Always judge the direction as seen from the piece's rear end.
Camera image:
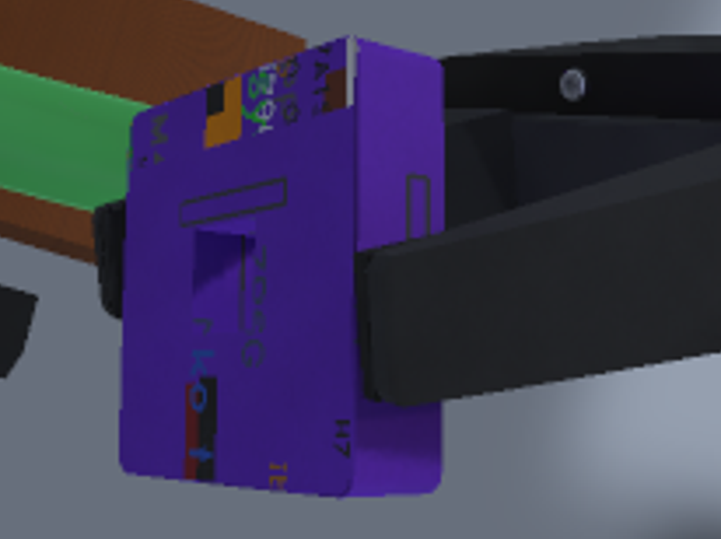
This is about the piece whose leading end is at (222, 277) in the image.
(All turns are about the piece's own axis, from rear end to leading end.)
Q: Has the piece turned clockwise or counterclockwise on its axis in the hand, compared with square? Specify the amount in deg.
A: 11° clockwise
